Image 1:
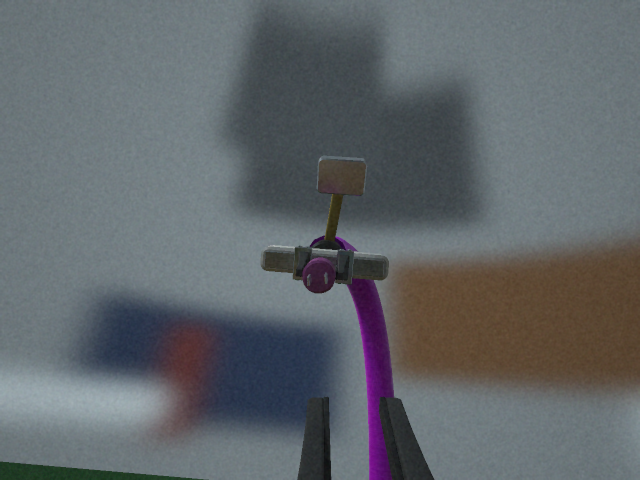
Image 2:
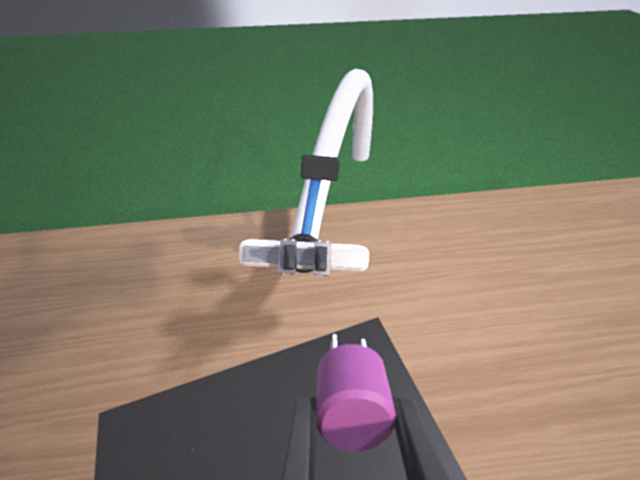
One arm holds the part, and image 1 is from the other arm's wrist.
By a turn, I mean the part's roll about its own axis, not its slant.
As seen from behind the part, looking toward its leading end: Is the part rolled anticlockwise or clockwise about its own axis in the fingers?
Clockwise
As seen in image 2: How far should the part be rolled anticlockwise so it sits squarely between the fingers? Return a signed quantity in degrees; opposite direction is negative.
10
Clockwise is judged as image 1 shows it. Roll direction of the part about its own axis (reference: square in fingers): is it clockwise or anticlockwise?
Anticlockwise
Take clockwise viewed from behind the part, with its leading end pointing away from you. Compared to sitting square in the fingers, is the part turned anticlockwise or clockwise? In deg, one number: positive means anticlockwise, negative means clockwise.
-10
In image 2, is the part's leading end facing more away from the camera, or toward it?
Away
